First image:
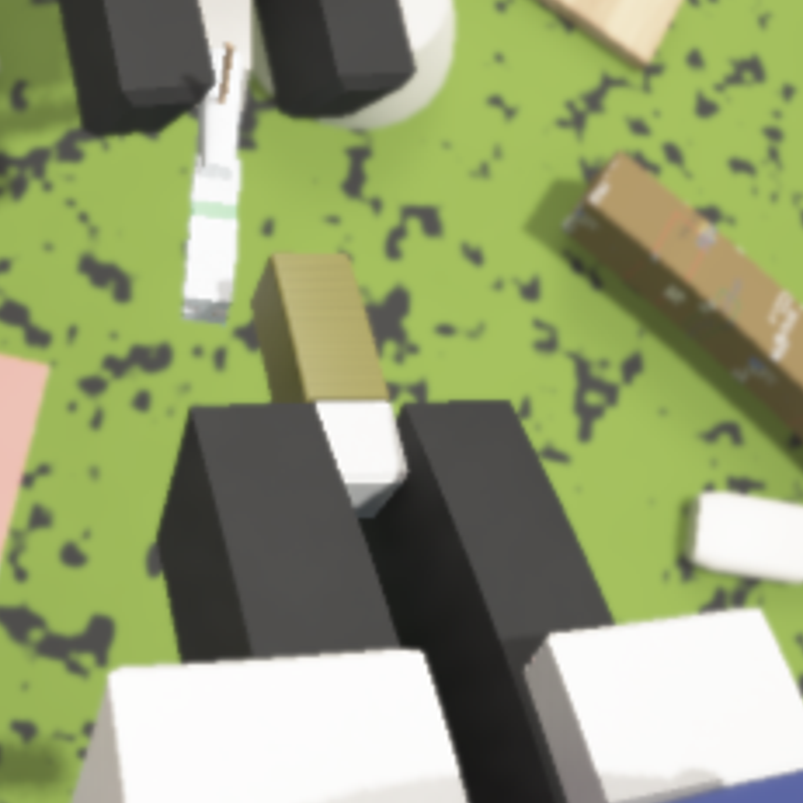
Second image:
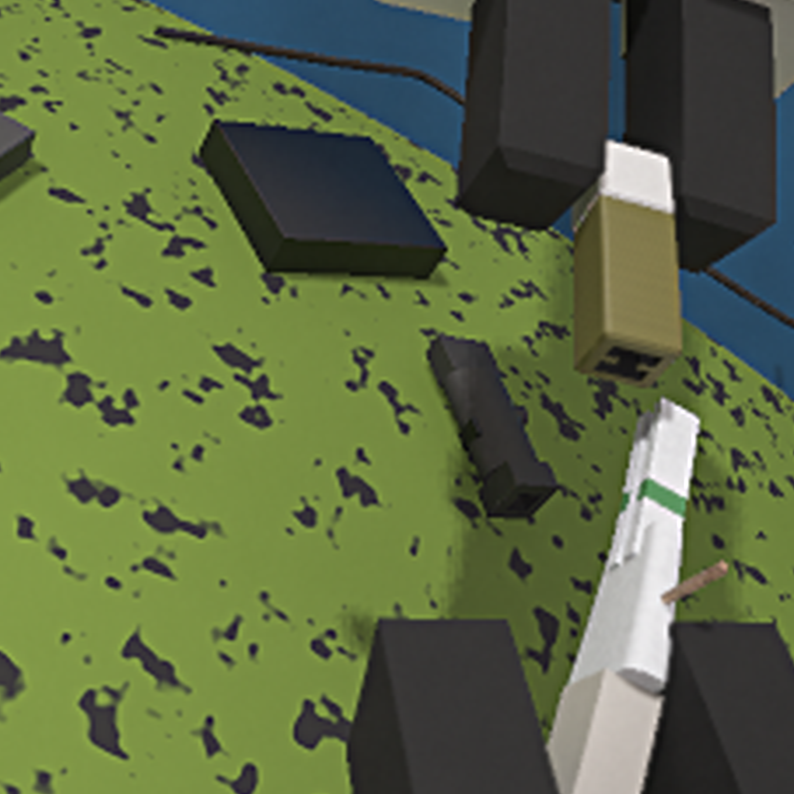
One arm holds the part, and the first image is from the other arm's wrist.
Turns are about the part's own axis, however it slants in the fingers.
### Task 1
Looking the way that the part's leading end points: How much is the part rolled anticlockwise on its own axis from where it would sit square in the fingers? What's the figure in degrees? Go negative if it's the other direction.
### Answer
-9

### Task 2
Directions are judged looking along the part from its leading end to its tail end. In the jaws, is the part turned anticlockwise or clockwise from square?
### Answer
Anticlockwise

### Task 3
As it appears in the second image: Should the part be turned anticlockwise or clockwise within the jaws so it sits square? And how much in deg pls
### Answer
9 deg anticlockwise
